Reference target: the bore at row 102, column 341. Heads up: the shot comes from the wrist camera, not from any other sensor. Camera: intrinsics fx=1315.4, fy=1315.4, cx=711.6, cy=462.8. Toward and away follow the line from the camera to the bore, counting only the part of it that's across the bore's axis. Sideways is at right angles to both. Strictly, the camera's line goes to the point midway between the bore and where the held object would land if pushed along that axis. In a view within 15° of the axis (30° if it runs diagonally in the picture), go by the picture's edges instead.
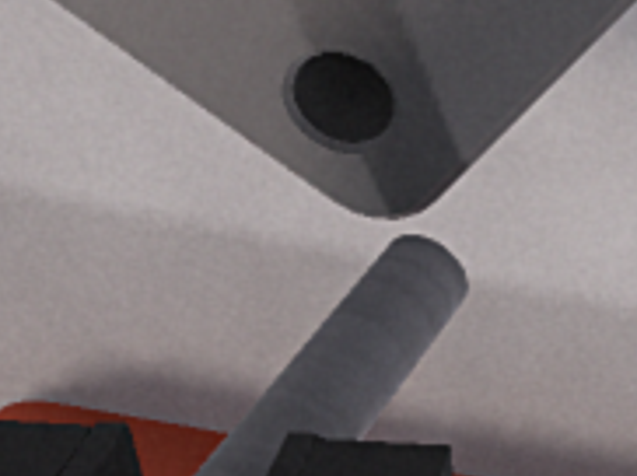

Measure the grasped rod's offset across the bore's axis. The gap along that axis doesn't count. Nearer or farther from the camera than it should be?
farther
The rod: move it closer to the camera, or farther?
Closer
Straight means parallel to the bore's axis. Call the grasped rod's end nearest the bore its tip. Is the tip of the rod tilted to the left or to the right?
The tip is tilted to the right.
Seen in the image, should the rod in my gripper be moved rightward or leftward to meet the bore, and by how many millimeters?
Leftward, 11.7 mm
